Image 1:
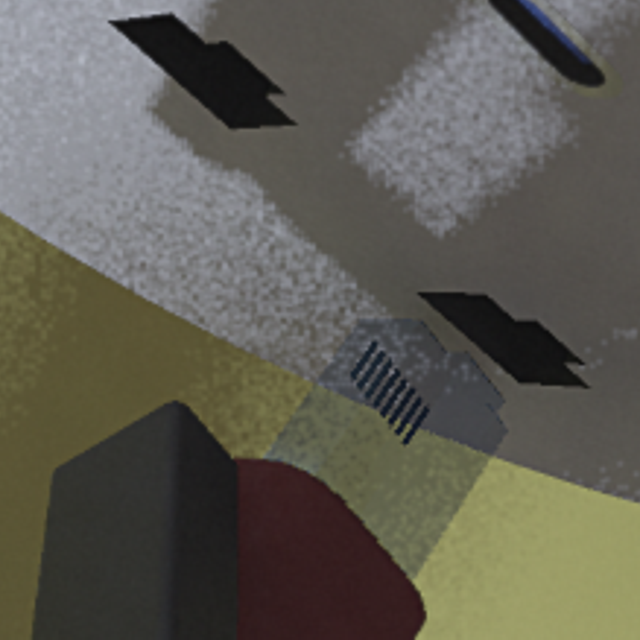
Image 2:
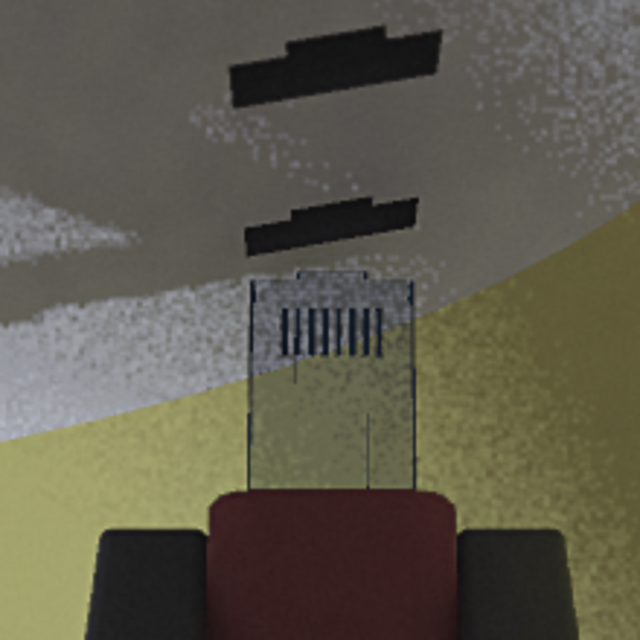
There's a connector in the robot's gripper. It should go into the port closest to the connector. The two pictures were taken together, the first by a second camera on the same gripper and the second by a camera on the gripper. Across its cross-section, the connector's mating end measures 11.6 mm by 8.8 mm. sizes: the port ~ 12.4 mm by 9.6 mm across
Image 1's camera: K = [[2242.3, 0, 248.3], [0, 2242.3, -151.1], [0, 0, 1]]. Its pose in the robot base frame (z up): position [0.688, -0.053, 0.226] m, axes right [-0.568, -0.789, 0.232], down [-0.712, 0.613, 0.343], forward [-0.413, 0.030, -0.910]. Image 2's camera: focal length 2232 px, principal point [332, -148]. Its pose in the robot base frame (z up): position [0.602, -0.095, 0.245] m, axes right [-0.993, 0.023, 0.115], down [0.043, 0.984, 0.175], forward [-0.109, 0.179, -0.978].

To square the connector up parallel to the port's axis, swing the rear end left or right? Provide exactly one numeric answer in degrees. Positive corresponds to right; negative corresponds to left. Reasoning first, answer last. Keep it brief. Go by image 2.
Leading end at [332, 289]
20 mm back along its center line: [332, 578]
If it were straight, that would be at [385, 573]
The difference has a component of 53.4 px left
At about 14.65 px/mm, that's 53.4 / 14.65 = 3.6 mm
Its rear end leans asin(3.6 / 20) = 10° that way, so its leading end points right
Final answer: 10
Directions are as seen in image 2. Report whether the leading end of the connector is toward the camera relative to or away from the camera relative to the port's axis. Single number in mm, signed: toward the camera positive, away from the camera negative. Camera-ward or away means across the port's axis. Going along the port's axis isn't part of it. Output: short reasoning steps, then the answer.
Image 2: leading end at [332, 289], port at [331, 227]
Image 1: leading end at [435, 371], port at [503, 340]
Let g be the gap along the axis, d the offset away from image 2's camera, and s the offset to the right in image 2
s ≈ -0.8 mm
In image 2 it looks 4.4 mm out along the axis: 0.96 g + 0.28 d = 4.4
In image 1 it looks -3.5 mm across the axis (right is positive): -0.6 d + 0.8 s = -3.5
Solving: g = 3.2 mm, d = 4.8 mm
Final answer: -4.8
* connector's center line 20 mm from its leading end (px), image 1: [287, 594]
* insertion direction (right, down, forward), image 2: [-0.18, -0.88, 0.43]
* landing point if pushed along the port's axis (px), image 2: [324, 247]
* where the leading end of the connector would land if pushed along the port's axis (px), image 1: [452, 334]
